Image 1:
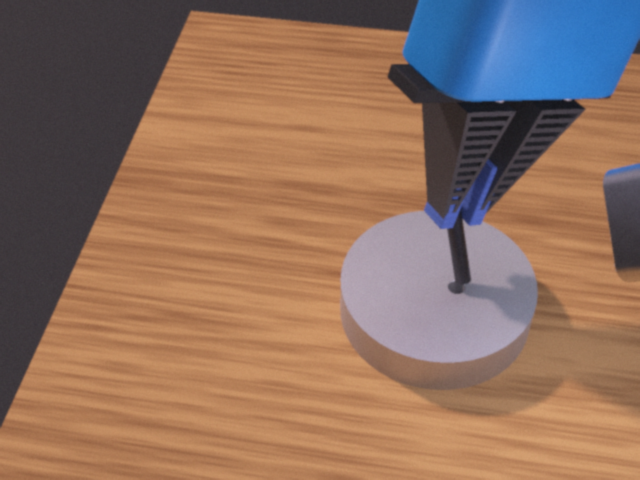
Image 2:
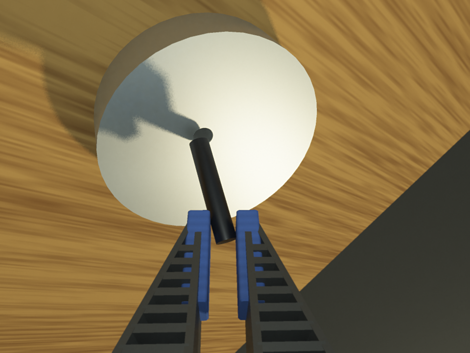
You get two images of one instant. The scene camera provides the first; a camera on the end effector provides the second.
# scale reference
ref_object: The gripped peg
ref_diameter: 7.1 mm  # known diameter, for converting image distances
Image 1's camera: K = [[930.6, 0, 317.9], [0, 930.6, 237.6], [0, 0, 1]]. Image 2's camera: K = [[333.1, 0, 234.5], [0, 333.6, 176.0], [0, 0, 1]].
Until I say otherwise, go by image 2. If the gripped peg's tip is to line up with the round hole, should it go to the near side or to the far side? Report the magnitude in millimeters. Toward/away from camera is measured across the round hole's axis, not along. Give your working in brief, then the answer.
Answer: Image 2: tip at [198, 142], round hole at [203, 136]
Image 1: tip at [463, 280], round hole at [456, 287]
Let g be the gap along the axis, d the offset away from image 2's camera, and s the offset to the right in image 2
s ≈ -2.2 mm
In image 2 it looks 1.1 mm out along the axis: 0.6 g + 0.8 d + 0.01 s = 1.1
In image 1 it looks 2.4 mm across the axis (right is positive): -0.84 d - 0.54 s = 2.4
Solving: g = 3.8 mm, d = -1.4 mm
Answer: 1.4 mm to the far side
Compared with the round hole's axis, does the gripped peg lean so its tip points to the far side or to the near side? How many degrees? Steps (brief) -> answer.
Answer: If it were straight, the gripped peg would be seen about 38° from end-on
It's seen about 64° from end-on
Its rear end leans 64 - 38 = 26° to the far side, so its tip points to the near side
Answer: 26° to the near side
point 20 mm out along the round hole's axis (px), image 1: [461, 257]
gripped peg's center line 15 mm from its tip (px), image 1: [458, 249]
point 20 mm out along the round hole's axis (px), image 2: [220, 170]
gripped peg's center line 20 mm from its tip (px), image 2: [213, 194]
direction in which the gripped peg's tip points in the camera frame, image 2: [-0.28, -0.91, 0.32]
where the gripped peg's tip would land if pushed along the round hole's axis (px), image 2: [196, 136]
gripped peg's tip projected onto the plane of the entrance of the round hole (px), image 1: [462, 286]
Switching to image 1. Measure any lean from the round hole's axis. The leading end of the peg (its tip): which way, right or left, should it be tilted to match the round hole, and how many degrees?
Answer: Left, 16°
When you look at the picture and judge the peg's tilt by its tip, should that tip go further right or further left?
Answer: The tip should go further left.
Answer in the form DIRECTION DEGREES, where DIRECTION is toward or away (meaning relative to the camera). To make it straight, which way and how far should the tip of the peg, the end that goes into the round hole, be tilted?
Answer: away 23
